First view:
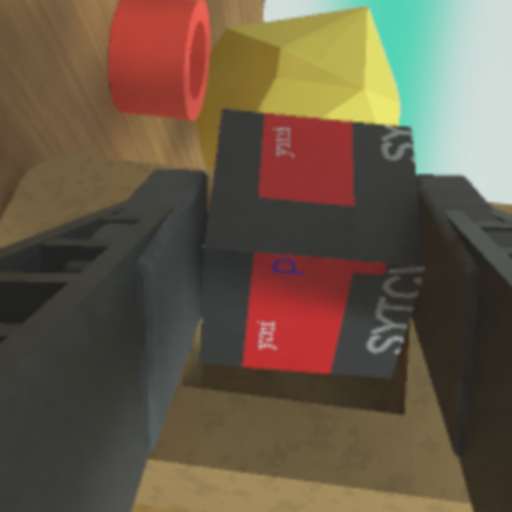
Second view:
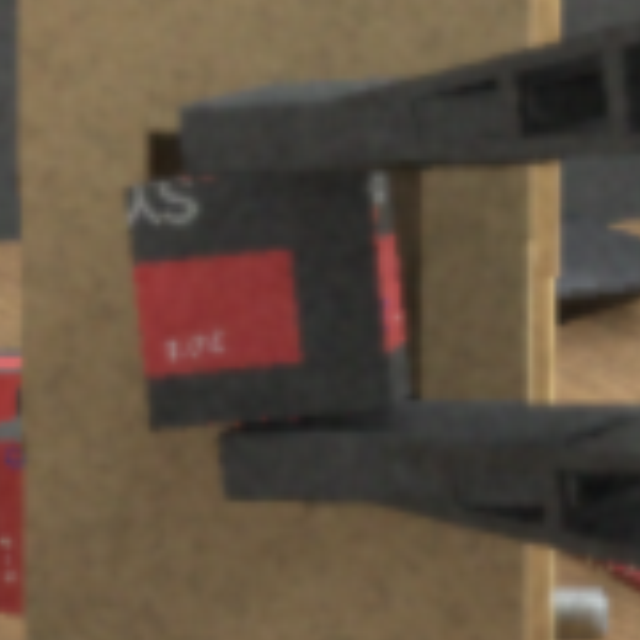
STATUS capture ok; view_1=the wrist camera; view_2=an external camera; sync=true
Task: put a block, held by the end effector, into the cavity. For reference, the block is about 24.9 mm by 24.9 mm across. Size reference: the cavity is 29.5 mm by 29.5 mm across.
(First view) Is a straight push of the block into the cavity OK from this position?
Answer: Not yet. Swing the block's rear end 4° left, pivoting on its leading end. Roll it 7° clockwise, as seen from its rear end. Then guide it straight in.

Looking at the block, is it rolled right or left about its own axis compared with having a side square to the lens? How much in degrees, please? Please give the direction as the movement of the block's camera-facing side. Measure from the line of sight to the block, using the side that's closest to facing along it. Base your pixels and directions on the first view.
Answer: Right, 6°
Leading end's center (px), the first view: (297, 297)
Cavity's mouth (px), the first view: (306, 315)
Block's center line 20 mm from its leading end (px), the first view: (314, 193)
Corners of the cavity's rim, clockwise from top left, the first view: (223, 230), (415, 253), (404, 415), (181, 386)
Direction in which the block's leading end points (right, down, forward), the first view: [-0.10, 0.66, 0.74]
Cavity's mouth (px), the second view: (283, 270)
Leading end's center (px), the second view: (281, 287)
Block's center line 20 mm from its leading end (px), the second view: (261, 296)
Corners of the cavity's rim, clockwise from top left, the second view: (145, 130), (422, 133), (420, 410), (147, 405)
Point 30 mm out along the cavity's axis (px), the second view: (252, 305)
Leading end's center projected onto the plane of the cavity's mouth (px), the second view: (284, 283)
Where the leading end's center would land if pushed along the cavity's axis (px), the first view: (297, 314)
